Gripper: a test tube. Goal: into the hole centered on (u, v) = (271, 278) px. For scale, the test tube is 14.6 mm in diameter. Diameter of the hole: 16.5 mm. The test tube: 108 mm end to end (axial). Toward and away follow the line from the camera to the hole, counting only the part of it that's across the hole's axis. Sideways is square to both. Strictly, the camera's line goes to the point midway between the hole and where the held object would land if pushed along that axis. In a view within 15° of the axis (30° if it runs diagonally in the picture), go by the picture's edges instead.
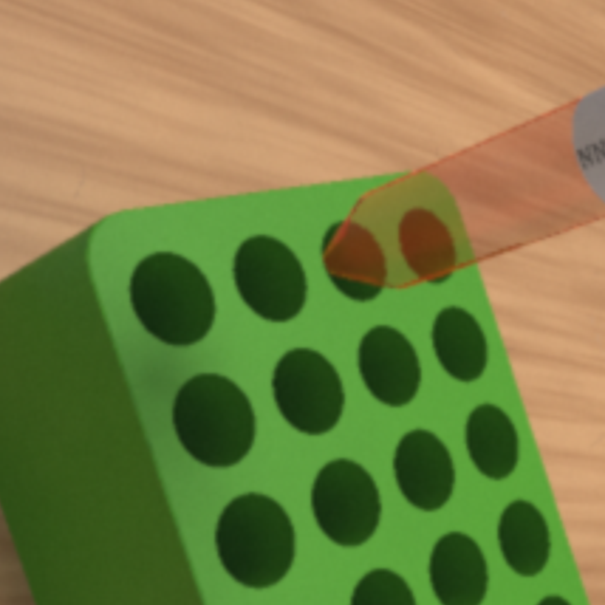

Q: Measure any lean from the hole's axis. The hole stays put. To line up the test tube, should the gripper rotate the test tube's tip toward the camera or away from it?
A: Rotate the tip 2° toward the camera.

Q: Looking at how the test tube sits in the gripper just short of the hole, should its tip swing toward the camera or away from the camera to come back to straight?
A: Its tip should swing 2° toward the camera.

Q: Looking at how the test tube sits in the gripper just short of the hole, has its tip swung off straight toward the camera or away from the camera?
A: Its tip has swung 2° away from the camera.

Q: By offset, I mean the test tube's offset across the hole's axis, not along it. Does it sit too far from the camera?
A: No.

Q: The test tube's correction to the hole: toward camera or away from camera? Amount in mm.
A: Away from camera, 19 mm.

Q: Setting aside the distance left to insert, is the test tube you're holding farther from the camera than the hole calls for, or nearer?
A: Nearer

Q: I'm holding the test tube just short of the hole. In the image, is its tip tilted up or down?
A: Up

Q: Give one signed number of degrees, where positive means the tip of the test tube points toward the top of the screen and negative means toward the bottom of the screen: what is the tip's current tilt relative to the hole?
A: 2

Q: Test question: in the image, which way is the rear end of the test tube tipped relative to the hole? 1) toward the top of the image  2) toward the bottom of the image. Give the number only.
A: 2

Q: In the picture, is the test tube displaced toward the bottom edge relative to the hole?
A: Yes

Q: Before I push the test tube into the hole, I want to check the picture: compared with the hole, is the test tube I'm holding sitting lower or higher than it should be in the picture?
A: lower

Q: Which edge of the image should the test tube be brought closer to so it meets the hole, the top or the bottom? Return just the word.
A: top
